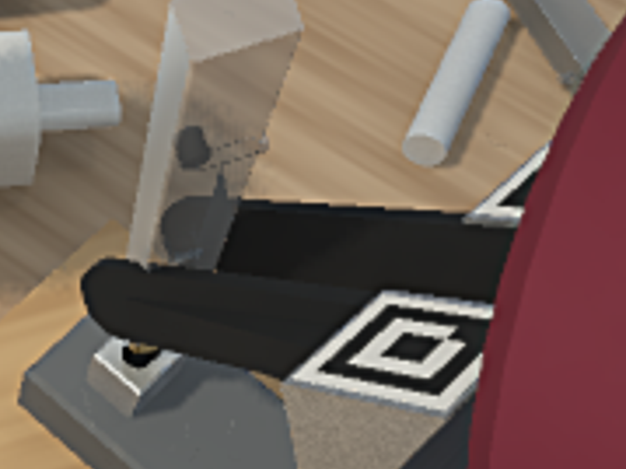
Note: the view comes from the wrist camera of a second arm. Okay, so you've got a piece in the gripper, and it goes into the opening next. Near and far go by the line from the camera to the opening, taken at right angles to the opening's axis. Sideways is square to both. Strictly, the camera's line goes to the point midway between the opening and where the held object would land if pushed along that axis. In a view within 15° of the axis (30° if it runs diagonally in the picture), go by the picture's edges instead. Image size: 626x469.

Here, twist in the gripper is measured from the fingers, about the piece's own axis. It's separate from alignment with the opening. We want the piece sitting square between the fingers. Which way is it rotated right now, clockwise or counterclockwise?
Right now it's rotated clockwise, by 28°.

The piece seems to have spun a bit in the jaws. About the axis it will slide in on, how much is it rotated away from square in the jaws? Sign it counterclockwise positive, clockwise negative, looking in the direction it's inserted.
-28°

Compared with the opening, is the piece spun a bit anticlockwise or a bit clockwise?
clockwise

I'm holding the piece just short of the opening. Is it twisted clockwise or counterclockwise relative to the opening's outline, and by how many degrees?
Clockwise, 30 degrees.

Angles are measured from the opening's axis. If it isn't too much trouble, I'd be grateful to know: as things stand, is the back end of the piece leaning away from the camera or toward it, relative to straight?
Toward

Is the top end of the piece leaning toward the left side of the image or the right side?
Left side
